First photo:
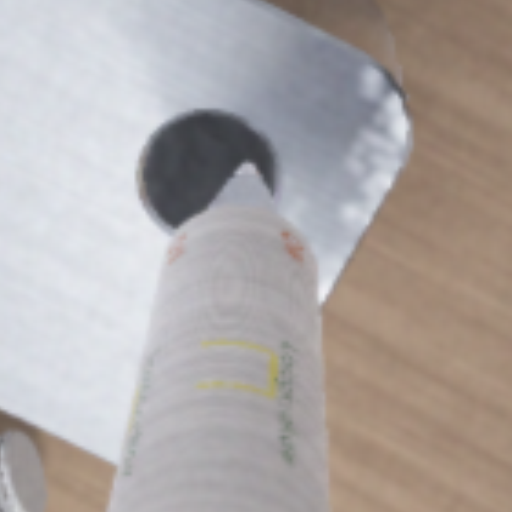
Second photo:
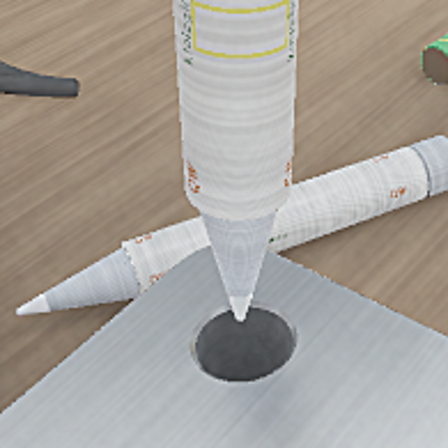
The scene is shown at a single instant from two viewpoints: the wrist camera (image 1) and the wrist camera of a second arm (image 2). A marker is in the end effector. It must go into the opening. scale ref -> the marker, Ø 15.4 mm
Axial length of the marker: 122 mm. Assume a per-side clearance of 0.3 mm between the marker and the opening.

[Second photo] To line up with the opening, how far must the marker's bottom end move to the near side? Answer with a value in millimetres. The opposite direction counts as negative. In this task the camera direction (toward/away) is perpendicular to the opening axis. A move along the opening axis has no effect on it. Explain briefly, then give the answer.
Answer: The second photo: leading end at (240, 317), opening at (243, 339)
The first photo: leading end at (248, 168), opening at (209, 179)
Let g be the gap along the axis, d the offset away from the second photo's camera, and s the offset to the right in the second photo
s ≈ -0.1 mm
In the second photo it looks 3.8 mm out along the axis: 0.66 g + 0.75 d = 3.8
In the first photo it looks -2.5 mm out along the axis: 0.32 g - 0.52 d + 0.79 s = -2.5
Solving: g = 0.3 mm, d = 4.8 mm
So: 4.8
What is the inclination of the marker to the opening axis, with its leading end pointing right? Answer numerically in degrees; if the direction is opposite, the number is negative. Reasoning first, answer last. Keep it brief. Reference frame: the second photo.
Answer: Leading end at (240, 317)
50 mm back along its center line: (236, 53)
If it were straight, that would be at (204, 55)
The difference has a component of 32.6 px right
At about 7.79 px/mm, that's 32.6 / 7.79 = 4.2 mm
Its tail end leans asin(4.2 / 50) = 5° that way, so its leading end points left
So: -5
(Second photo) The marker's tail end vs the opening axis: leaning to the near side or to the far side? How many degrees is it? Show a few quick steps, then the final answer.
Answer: If it were straight, the marker would be seen about 43° from end-on
It's seen about 43° from end-on
Its tail end leans 43 - 43 = 0°
So: 0°
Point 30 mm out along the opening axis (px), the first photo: (181, 276)
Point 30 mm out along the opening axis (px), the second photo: (224, 199)
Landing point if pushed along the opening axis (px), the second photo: (240, 318)
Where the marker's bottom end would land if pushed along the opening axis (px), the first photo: (248, 167)
